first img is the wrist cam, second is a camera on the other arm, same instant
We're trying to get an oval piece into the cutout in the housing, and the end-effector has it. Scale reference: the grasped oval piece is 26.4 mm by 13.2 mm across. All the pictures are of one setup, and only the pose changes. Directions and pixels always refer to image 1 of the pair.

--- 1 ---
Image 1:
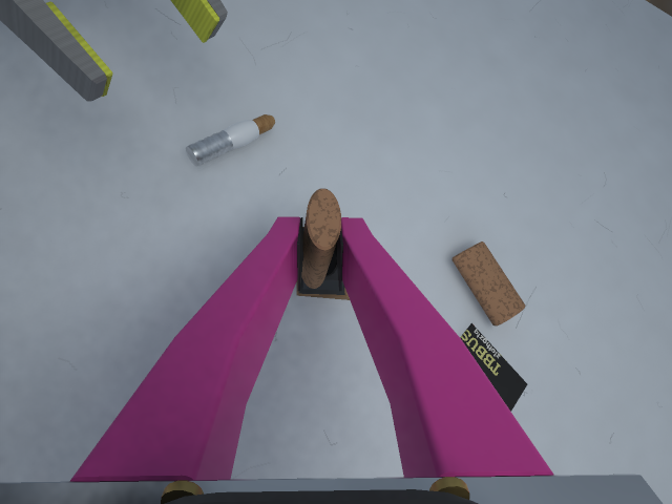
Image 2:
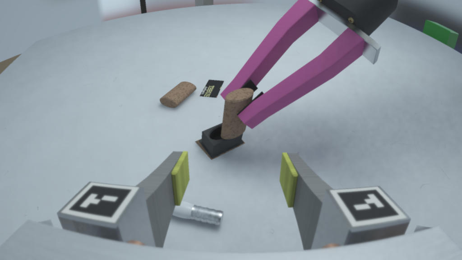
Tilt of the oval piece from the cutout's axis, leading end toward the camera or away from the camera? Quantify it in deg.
1° toward
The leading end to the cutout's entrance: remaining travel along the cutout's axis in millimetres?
0.3 mm

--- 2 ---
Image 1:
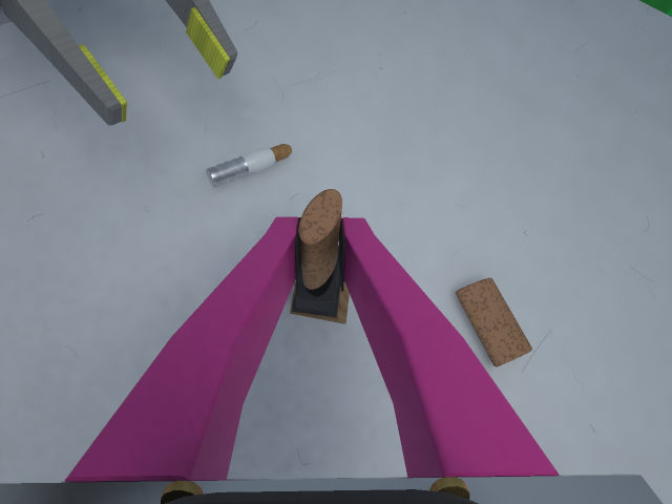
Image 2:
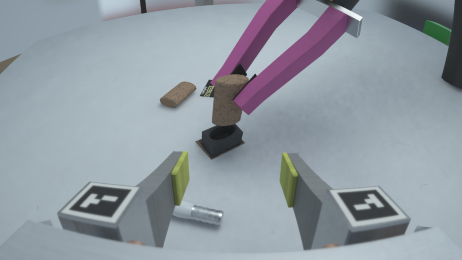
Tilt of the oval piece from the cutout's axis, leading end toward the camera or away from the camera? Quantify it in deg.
0°
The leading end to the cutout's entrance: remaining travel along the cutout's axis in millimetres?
11.8 mm

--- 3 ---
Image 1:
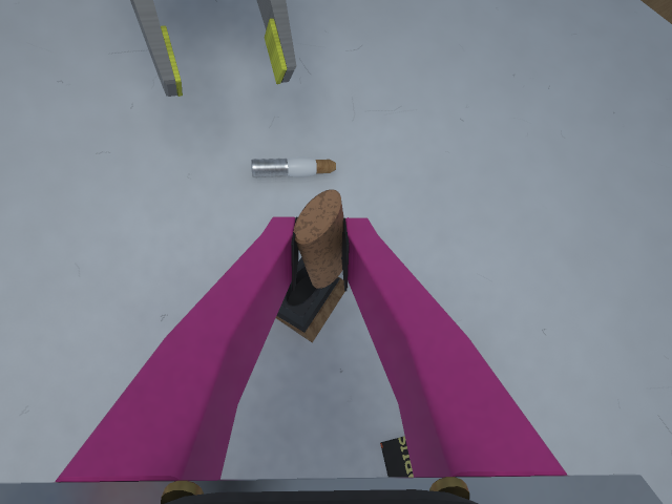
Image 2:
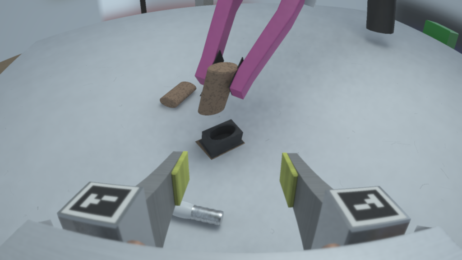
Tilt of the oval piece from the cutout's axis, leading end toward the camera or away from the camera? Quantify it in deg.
2° away
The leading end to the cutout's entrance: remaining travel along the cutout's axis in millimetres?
20.6 mm

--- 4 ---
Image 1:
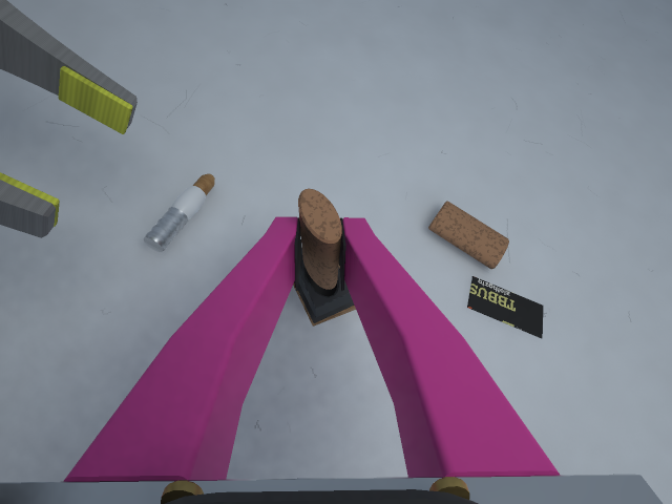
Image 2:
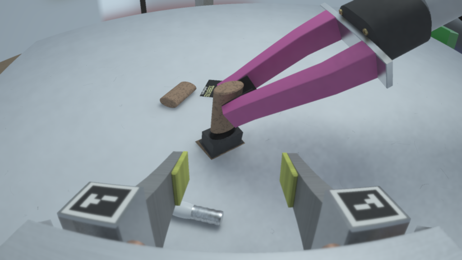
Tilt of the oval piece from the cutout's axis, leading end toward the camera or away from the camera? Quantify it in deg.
0°
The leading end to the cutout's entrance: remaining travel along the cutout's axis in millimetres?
6.4 mm
